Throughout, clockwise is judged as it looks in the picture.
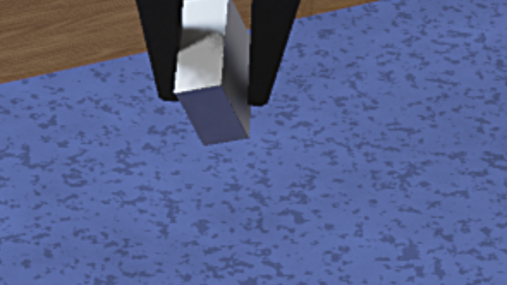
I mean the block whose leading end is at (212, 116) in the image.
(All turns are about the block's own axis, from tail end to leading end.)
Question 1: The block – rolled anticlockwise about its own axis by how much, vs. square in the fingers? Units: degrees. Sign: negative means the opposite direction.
19.7
